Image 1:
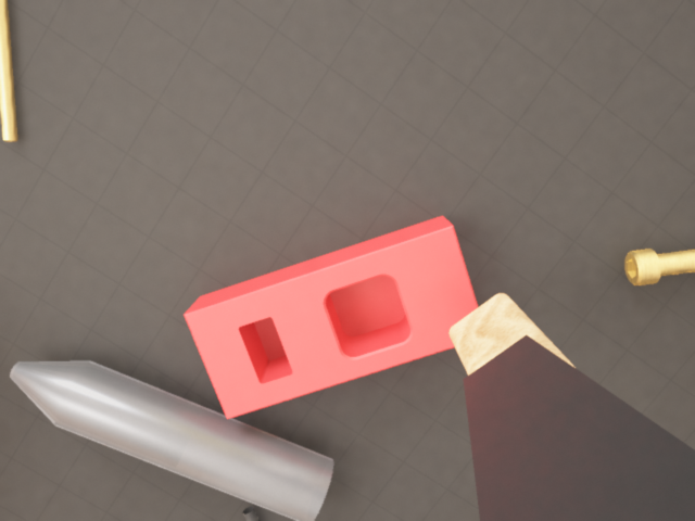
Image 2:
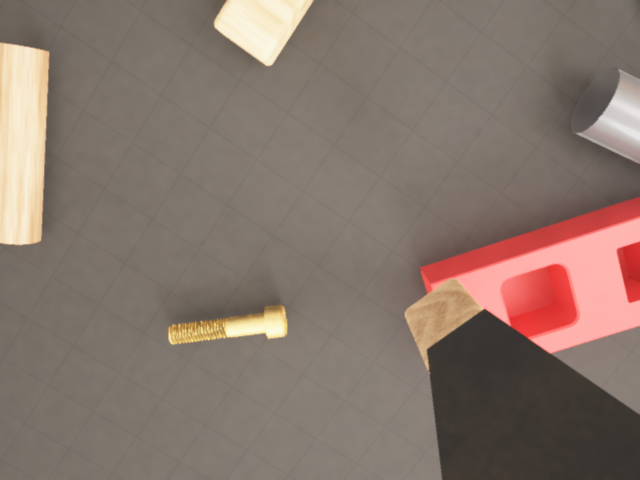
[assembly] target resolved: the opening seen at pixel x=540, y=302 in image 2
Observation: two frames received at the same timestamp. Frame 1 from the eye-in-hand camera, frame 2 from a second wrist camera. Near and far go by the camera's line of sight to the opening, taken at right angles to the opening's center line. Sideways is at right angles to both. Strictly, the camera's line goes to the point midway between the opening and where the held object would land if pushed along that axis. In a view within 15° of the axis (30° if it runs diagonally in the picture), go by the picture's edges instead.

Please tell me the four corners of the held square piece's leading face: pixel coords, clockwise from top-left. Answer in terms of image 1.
(450, 330), (501, 294), (536, 341), (486, 376)
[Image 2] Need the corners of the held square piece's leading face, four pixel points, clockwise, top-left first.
(406, 312), (452, 278), (485, 321), (439, 354)
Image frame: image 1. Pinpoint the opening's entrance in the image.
(368, 317)
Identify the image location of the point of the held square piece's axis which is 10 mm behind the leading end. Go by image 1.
(501, 347)
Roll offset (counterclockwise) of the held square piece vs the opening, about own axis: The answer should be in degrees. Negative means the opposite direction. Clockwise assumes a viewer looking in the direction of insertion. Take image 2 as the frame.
19.1
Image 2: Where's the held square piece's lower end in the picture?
(445, 317)
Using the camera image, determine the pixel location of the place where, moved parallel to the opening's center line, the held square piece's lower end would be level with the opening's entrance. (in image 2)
(435, 301)
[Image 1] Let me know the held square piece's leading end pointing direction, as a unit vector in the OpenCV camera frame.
[0.00, -0.21, 0.98]
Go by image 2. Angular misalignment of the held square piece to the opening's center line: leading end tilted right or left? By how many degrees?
0.0 degrees
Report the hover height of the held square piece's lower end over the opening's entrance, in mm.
16.5
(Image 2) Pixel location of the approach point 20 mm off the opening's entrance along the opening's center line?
(563, 322)
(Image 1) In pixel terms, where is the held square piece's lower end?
(493, 335)
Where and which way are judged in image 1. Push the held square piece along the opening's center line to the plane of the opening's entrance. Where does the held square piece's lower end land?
(481, 319)
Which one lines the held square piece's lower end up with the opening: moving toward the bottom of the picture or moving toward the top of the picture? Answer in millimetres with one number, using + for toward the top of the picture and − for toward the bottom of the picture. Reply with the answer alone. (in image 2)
-0.5
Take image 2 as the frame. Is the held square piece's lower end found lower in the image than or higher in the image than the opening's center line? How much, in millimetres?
0.5 mm higher
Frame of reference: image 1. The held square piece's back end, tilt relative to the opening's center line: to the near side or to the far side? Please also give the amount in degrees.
0.2 degrees to the far side
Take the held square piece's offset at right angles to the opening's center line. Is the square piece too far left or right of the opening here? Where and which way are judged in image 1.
right
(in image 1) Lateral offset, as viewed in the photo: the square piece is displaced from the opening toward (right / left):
Right
